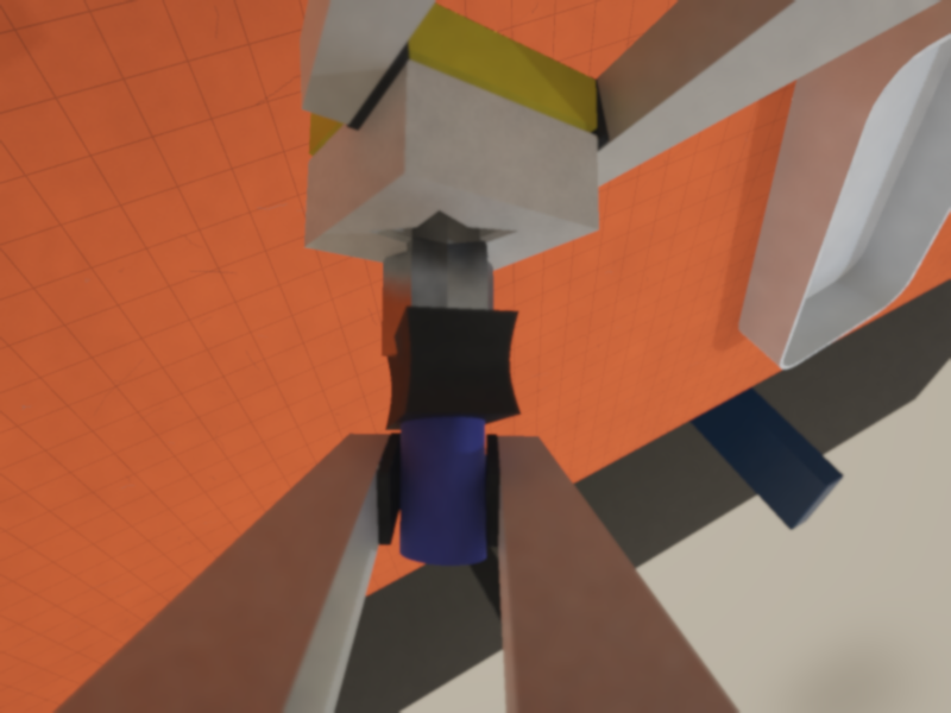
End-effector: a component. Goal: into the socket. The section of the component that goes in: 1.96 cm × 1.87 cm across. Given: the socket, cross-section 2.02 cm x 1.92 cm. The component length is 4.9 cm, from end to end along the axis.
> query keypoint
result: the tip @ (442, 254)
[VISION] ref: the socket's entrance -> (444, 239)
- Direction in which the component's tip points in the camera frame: [-0.01, -0.99, 0.17]
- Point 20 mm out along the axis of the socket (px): (443, 362)
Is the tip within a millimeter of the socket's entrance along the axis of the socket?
Yes
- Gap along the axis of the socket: 0 mm
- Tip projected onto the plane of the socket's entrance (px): (442, 252)
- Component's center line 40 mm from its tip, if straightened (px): (438, 493)
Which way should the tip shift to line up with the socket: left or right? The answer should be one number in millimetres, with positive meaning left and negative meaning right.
0
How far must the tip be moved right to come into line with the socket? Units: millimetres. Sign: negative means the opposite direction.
0
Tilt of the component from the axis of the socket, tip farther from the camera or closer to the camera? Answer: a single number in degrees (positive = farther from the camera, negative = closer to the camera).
1
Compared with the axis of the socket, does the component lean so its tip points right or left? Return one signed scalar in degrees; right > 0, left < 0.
-1
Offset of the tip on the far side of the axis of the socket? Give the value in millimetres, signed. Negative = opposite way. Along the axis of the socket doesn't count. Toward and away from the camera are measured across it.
7
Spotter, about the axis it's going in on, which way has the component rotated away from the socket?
Counterclockwise
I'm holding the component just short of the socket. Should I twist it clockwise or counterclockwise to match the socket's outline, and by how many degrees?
Clockwise, 23 degrees.
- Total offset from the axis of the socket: 7 mm
